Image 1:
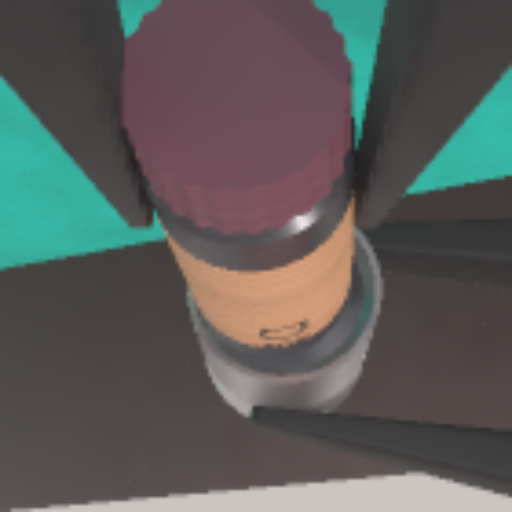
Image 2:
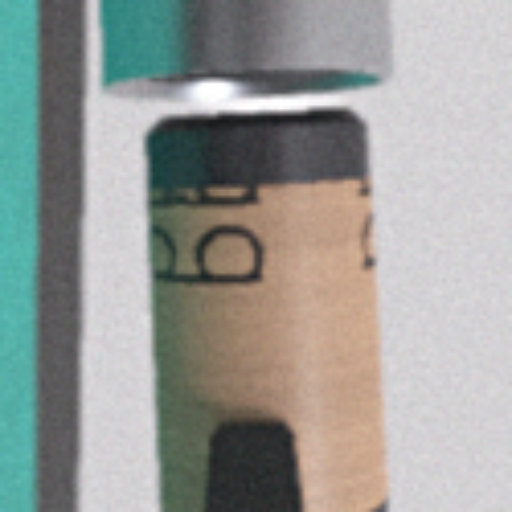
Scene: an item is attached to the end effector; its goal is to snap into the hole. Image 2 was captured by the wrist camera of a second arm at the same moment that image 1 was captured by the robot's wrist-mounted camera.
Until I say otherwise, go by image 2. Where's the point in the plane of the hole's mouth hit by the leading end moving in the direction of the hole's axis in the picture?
(254, 88)
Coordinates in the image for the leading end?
(255, 112)
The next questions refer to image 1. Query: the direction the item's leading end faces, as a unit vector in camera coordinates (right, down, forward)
[0.04, 0.21, 0.98]
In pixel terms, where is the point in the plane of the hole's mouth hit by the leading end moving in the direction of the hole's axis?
(273, 290)
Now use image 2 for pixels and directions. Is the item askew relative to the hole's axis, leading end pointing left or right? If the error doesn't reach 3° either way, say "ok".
ok
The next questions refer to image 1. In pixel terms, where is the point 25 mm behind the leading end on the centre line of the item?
(263, 232)
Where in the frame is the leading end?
(273, 285)
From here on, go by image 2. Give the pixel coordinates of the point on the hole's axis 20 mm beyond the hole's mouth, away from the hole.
(255, 253)
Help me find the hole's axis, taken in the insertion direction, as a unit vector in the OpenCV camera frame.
[-0.05, -0.99, 0.11]
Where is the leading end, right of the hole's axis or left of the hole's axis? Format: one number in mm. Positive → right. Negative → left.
0.7
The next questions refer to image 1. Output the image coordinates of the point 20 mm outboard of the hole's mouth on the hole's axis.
(284, 247)
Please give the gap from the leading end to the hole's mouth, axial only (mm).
3.0
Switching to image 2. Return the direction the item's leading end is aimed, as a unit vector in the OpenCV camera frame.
[-0.05, -1.00, 0.06]
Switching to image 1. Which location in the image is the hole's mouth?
(284, 287)
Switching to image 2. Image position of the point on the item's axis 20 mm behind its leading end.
(263, 276)
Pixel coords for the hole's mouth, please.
(249, 86)
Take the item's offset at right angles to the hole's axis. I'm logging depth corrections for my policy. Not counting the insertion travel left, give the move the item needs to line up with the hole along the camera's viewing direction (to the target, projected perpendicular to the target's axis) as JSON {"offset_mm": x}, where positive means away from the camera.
{"offset_mm": -2.0}
